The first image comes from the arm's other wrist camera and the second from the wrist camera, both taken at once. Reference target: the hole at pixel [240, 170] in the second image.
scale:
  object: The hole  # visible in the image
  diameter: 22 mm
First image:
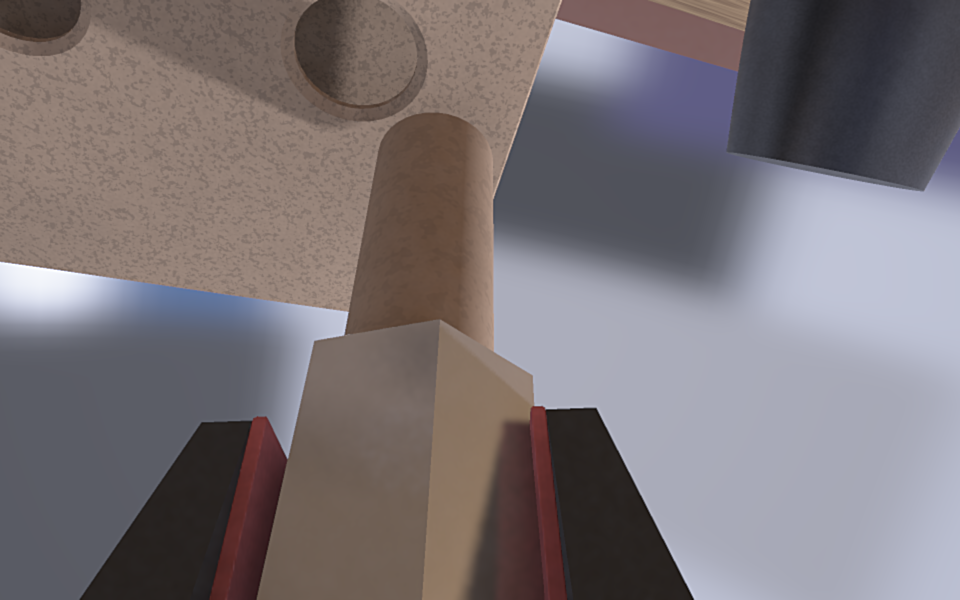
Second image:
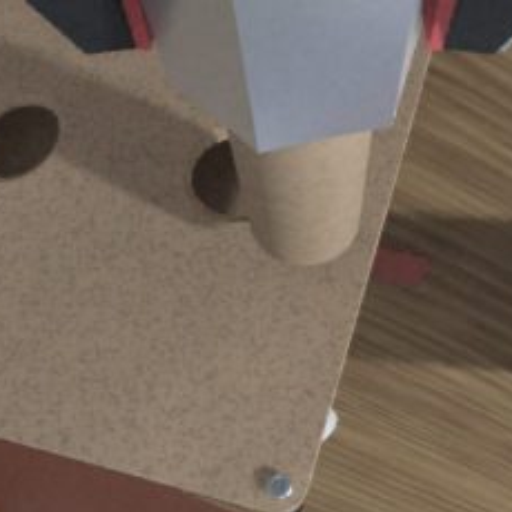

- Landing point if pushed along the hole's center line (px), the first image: (436, 134)
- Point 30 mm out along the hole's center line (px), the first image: (334, 157)
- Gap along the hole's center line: 0.93 cm
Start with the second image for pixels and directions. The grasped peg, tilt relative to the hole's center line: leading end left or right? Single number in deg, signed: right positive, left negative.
+2
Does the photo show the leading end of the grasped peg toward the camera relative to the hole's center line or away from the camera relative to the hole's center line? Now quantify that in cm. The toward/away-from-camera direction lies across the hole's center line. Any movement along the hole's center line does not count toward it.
Toward, 1.70 cm
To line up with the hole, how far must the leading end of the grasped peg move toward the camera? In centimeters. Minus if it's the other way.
-1.70
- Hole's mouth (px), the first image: (355, 58)
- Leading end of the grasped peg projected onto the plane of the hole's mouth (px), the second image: (303, 235)
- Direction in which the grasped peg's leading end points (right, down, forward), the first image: [0.01, -0.75, 0.66]
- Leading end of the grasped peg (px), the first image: (435, 162)
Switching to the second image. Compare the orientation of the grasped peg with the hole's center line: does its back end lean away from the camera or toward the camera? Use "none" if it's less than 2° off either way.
none
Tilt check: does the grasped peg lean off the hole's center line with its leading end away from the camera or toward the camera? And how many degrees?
Away, 1°
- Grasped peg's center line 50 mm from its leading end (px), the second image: (296, 57)
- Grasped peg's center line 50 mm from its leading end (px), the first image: (415, 387)
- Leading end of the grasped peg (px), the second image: (304, 216)
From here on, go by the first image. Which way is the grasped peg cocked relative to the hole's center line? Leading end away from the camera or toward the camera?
Toward
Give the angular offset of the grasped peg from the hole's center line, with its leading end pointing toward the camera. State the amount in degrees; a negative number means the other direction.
+2
